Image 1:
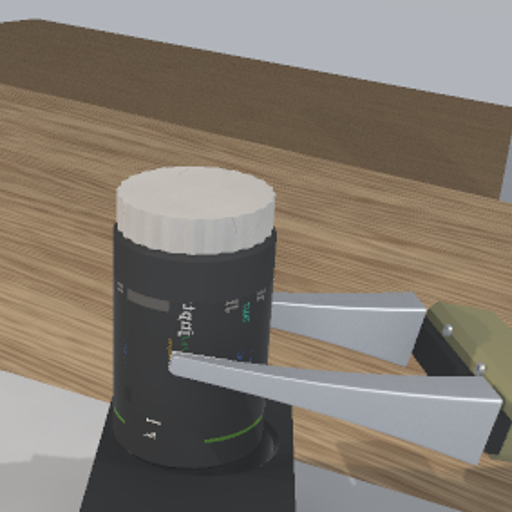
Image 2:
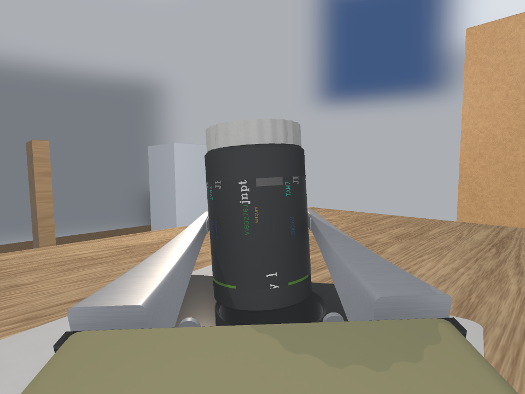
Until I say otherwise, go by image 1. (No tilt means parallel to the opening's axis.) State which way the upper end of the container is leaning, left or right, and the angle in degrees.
Left, 1.9 degrees

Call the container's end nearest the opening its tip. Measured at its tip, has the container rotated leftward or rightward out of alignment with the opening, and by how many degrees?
Rightward, 1.9°

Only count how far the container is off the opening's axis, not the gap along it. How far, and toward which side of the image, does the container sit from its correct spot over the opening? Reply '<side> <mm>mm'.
left 4mm

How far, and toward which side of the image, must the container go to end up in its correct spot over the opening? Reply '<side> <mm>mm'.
right 4mm

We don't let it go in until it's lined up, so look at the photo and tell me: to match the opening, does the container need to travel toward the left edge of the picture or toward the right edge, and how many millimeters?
Toward the right edge, 4 mm

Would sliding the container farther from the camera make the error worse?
No

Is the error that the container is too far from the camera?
No

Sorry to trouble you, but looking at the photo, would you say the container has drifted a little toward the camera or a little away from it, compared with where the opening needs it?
toward

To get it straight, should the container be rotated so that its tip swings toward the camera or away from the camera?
Toward the camera

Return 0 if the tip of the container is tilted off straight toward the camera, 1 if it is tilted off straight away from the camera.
1

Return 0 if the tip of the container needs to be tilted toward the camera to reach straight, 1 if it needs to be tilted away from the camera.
0
